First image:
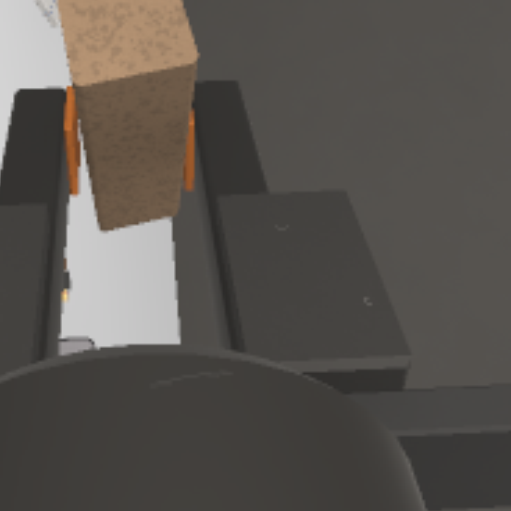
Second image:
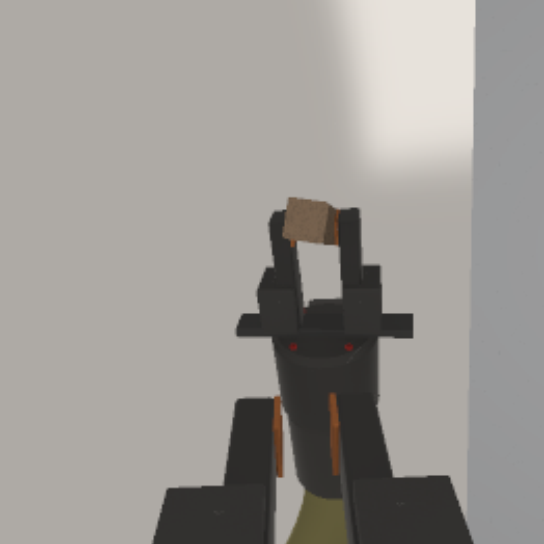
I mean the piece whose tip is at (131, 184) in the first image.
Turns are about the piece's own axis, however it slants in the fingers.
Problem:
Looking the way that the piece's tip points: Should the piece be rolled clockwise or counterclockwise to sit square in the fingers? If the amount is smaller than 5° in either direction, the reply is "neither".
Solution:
Clockwise
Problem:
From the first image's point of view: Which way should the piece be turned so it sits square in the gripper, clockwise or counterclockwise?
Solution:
Clockwise
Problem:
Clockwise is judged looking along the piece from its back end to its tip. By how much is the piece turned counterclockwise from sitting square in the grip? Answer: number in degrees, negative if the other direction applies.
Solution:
10
